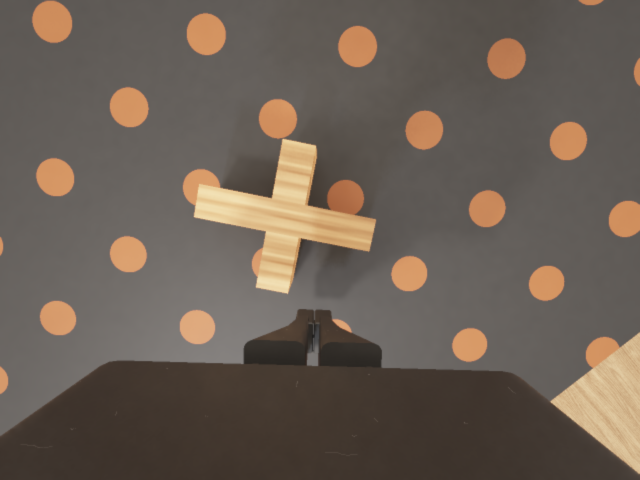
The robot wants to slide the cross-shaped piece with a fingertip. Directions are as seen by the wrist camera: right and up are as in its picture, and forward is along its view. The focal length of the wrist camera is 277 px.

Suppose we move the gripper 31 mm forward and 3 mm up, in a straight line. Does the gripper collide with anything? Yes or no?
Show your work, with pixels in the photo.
Path of the gripper's tip: (313, 323) to (314, 304)
Height above the table: 22 mm to -9 mm
After 22 mm, a finger hits the table at (328, 299).
Answer: Yes
